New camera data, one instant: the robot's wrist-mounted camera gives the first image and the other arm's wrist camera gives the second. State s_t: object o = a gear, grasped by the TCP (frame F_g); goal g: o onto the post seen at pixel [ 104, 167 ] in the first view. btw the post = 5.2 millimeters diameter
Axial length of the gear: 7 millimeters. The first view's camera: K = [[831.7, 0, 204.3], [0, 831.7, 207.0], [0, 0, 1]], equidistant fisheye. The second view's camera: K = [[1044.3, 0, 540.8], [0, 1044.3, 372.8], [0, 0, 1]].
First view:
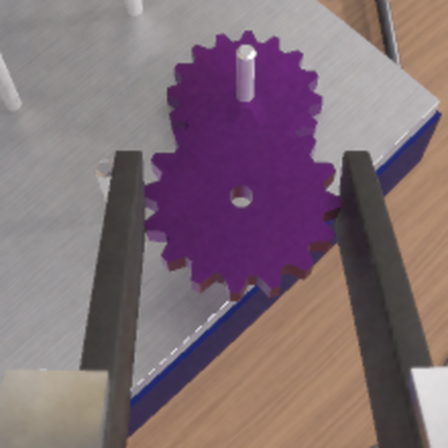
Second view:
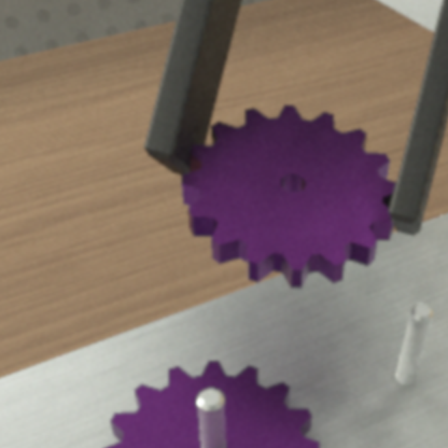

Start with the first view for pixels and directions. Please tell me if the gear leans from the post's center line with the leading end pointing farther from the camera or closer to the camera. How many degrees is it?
0.0°

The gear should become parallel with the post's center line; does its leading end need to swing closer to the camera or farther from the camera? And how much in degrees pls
0.0°

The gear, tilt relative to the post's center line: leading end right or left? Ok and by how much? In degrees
0.0°

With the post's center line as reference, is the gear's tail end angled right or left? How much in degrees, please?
0.0°

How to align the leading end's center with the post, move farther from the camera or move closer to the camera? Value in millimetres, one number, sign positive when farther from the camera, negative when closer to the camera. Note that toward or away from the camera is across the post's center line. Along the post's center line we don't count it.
19.9

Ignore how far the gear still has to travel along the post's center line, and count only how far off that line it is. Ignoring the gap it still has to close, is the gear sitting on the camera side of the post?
Yes

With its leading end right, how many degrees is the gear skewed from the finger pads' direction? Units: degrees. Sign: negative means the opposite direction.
1.5
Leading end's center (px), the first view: (240, 207)
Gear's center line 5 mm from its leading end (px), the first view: (241, 199)
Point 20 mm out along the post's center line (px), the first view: (93, 131)
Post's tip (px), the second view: (422, 310)
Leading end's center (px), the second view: (292, 203)
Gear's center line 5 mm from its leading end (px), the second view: (293, 189)
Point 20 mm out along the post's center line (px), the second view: (435, 258)
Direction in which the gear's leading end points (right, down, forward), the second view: [-0.23, 0.50, 0.83]
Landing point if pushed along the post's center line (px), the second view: (291, 221)
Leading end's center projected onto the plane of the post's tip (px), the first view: (240, 218)
